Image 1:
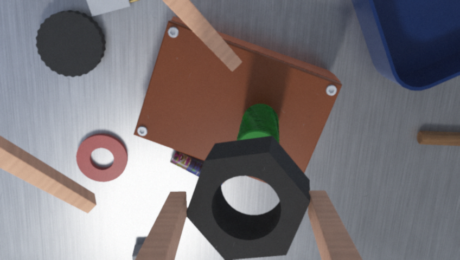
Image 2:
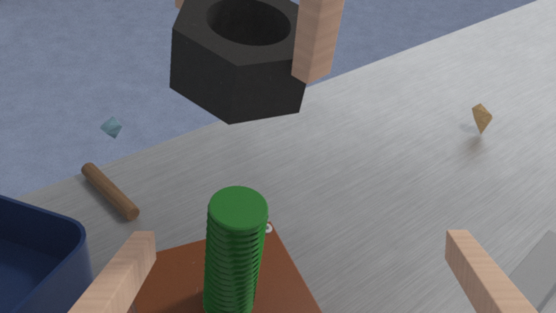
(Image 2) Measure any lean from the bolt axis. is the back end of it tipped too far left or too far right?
right
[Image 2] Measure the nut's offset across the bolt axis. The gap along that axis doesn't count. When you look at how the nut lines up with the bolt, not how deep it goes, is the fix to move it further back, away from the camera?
Yes
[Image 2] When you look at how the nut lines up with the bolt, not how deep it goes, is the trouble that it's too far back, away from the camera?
No
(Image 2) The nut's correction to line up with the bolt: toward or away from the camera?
Away
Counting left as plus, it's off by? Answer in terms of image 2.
4.0 mm
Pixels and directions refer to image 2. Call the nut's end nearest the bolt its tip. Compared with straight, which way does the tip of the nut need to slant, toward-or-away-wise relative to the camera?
Toward the camera
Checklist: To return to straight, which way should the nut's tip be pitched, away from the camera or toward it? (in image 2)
The tip should be pitched 2° toward the camera.
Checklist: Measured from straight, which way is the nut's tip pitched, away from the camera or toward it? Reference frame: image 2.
The tip is pitched 2° away from the camera.
